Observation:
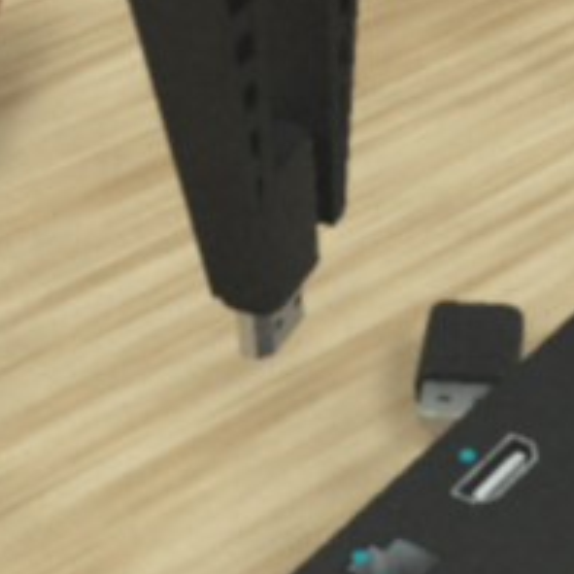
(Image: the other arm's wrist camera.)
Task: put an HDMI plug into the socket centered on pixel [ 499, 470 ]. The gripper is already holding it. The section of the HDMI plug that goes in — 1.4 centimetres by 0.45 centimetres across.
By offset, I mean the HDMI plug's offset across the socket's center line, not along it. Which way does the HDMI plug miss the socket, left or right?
left
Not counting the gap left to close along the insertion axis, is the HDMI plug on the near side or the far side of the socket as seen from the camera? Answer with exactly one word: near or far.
far
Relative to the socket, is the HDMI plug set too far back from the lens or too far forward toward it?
Too far back from the lens, 22.1 mm.
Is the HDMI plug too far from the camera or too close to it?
Too far from the camera, by 22.1 mm.
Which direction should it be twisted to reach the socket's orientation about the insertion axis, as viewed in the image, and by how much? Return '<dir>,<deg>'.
clockwise,12
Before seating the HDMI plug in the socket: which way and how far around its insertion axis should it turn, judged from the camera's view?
clockwise 12°
